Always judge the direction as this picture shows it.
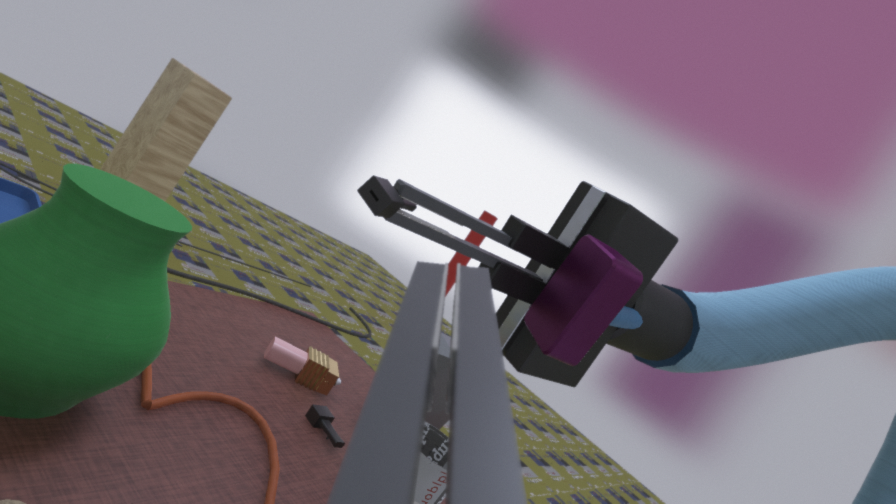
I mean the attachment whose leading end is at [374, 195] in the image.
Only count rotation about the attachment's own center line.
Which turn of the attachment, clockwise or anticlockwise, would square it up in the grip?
anticlockwise
